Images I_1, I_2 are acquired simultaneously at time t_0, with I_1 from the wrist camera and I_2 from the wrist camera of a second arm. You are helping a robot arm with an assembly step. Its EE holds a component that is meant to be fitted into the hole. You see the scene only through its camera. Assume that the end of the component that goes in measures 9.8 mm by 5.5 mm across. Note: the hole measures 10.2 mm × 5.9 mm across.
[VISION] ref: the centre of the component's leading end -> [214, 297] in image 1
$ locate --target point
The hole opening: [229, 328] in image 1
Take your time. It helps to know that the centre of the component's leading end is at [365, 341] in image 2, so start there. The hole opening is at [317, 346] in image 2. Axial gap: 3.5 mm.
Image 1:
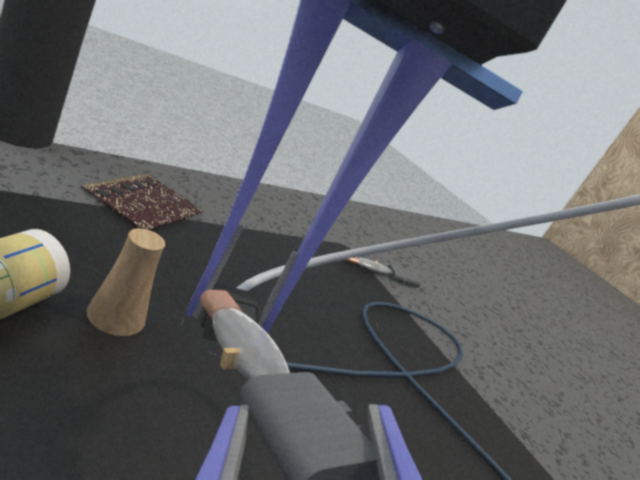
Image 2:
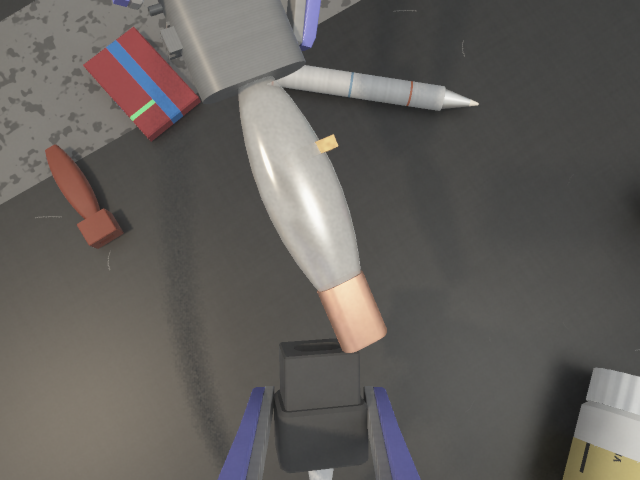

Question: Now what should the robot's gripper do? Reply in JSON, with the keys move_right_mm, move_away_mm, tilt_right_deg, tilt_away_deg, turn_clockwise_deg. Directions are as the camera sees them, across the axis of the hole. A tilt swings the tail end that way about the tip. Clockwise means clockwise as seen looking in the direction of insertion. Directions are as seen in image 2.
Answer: {"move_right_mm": -9.8, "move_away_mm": 8.7, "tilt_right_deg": 22, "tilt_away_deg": 3, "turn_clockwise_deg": 6}
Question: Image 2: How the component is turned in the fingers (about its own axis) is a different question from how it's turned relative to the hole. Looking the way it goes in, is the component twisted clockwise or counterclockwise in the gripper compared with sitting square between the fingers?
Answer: It's twisted clockwise in the gripper.
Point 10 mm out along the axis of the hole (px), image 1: [227, 340]
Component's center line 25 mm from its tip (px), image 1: [240, 333]
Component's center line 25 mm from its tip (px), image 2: [315, 225]
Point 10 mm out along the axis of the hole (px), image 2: [316, 300]
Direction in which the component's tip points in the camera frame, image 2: [0.39, 0.91, 0.12]
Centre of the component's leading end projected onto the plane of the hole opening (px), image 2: [365, 359]
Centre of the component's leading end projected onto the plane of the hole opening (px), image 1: [215, 294]
